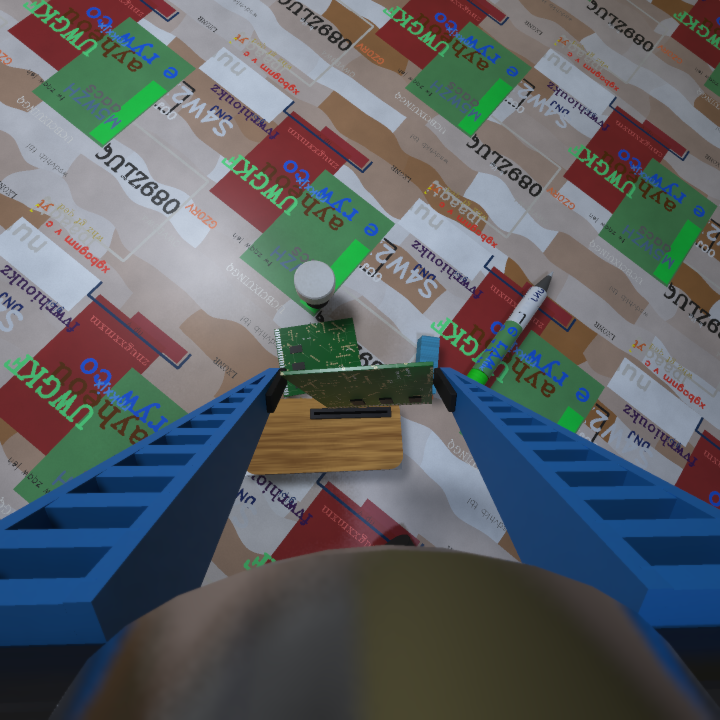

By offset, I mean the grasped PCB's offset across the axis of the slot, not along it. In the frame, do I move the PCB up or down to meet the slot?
up
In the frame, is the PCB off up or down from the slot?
down
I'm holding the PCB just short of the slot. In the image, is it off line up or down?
down
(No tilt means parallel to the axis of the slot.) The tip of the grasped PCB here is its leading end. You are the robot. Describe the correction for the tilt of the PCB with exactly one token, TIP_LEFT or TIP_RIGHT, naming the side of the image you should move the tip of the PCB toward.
TIP_LEFT
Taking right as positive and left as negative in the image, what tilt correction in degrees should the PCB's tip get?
-15°
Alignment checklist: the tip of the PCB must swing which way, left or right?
left
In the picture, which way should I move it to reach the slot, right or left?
left
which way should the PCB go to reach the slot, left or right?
left
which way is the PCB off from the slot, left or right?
right
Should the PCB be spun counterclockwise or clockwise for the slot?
Counterclockwise
